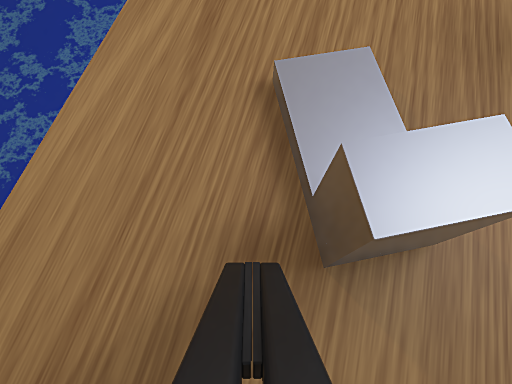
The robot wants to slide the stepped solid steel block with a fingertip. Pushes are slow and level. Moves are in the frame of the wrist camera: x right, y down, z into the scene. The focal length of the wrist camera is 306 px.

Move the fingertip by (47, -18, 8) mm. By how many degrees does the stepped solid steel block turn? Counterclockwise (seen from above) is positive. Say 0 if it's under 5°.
20
